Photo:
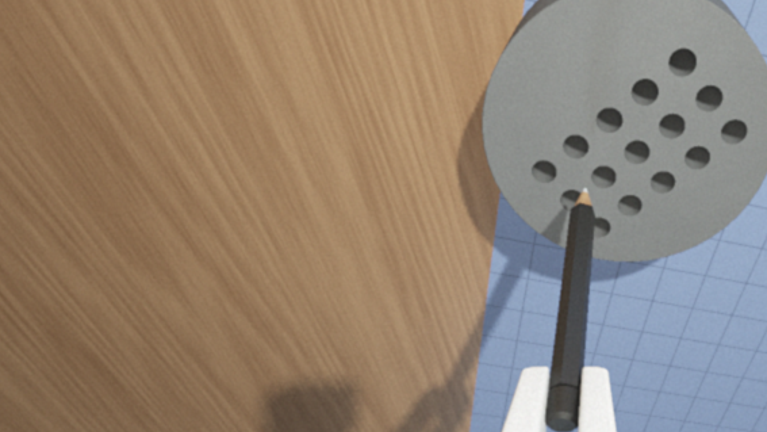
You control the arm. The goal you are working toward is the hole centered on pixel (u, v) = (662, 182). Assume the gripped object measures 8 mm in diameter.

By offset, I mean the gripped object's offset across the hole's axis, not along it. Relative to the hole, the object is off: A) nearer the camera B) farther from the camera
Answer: A
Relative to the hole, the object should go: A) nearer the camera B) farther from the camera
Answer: B
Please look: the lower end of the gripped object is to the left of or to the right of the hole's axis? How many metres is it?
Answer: left, 0.026 m
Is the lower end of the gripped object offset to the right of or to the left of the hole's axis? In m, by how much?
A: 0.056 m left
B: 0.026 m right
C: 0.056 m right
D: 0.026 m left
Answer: D
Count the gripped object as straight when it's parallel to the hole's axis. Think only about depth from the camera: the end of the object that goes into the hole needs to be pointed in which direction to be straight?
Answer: Away from the camera
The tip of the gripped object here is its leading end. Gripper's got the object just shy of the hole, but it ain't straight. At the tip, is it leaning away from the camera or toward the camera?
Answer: Toward
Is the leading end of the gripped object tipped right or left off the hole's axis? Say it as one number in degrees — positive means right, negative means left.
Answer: +1.7
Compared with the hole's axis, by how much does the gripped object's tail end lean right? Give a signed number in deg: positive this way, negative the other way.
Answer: -1.7
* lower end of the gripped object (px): (585, 188)
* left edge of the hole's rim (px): (650, 182)
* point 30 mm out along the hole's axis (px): (669, 228)
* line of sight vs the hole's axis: 27.9 degrees
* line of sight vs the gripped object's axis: 37.0 degrees
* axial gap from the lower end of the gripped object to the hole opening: 0.011 m
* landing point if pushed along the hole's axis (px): (586, 173)
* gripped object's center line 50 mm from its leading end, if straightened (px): (577, 282)
